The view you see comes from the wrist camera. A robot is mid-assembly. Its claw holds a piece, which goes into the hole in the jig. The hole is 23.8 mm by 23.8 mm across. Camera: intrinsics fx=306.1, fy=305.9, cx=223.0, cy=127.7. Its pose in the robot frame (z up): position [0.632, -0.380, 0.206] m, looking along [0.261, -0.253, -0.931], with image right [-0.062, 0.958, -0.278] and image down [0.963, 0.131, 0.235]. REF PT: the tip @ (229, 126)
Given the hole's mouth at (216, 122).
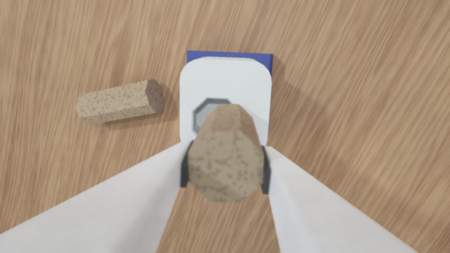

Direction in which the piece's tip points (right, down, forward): [0.04, -0.22, 0.98]
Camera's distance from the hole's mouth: 15.5 cm
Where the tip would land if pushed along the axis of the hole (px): (229, 126)
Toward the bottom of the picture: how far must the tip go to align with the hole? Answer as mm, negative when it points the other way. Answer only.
-2.0
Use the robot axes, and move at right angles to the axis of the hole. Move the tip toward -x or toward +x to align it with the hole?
-x
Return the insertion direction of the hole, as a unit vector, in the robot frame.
[0.01, -0.24, -0.97]
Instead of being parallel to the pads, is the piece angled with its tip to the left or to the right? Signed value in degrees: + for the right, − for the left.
0
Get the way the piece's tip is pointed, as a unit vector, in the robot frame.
[0.04, -0.24, -0.97]
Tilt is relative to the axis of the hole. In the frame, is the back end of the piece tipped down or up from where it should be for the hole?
up
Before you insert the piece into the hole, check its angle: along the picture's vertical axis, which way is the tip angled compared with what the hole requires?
Down
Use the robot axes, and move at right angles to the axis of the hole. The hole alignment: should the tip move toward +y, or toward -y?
-y
